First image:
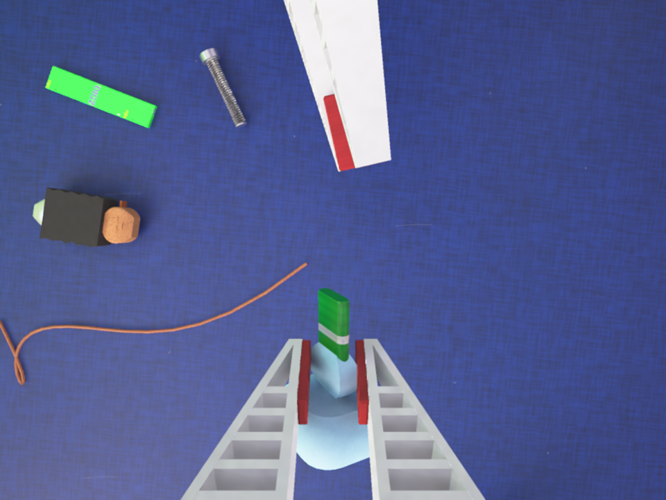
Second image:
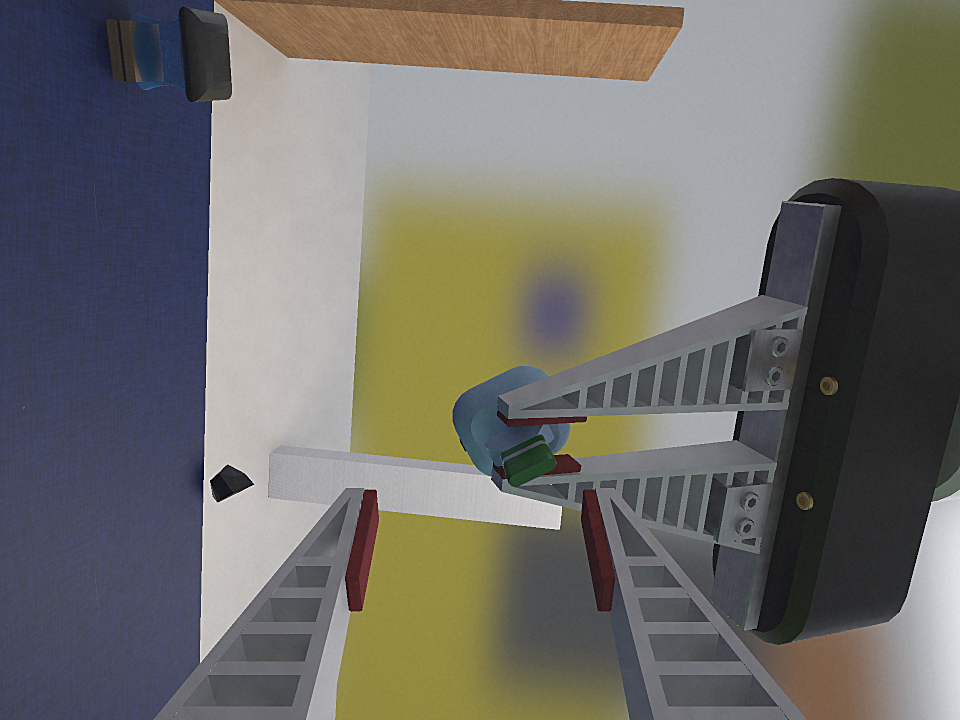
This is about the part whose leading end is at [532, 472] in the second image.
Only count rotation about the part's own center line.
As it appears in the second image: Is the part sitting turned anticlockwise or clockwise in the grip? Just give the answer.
Anticlockwise
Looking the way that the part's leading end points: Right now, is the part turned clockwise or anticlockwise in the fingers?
Clockwise
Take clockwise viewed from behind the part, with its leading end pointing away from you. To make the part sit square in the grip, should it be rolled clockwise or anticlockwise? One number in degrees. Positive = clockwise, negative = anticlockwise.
-30
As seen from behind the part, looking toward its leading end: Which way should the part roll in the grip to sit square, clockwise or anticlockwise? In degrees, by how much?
Anticlockwise, 30°
